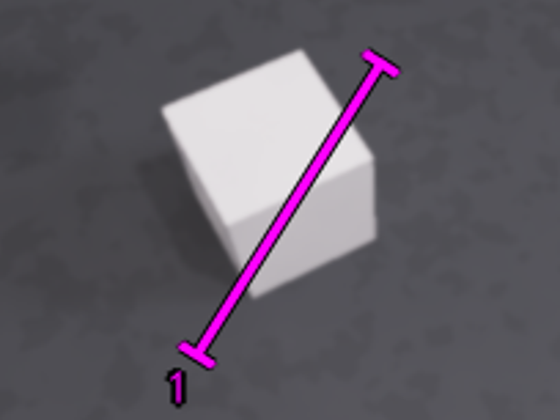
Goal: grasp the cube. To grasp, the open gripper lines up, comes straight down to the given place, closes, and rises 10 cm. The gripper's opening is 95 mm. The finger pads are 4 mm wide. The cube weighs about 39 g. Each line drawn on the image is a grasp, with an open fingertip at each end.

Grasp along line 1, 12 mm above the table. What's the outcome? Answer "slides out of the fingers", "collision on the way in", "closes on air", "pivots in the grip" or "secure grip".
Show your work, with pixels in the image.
Open fingertips: (196, 355) and (380, 63)
Way in: clear.
The fingers overlap it by 23 mm from their tips.
Width at the pads: 45 mm
Once gripped, the pads press on it about 10° from head-on.
Weight: about 39 g
Center of mass: (276, 178), 8 mm horizontally from the middle of where it's gripped
The pads can hold that.
Answer: secure grip
